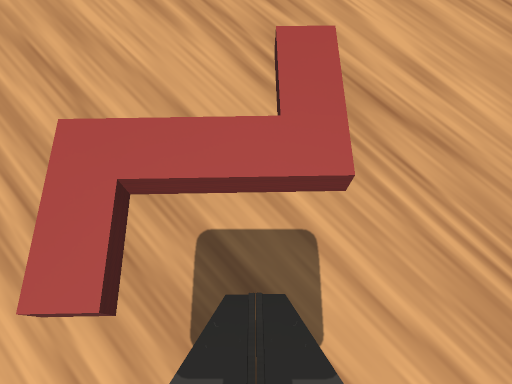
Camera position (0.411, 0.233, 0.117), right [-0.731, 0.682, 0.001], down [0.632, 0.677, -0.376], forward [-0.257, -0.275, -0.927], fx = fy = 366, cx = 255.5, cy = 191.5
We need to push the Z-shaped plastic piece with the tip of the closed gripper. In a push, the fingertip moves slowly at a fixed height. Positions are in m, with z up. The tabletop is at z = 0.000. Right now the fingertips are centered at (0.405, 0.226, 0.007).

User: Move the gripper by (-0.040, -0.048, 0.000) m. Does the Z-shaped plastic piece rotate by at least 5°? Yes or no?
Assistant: Yes
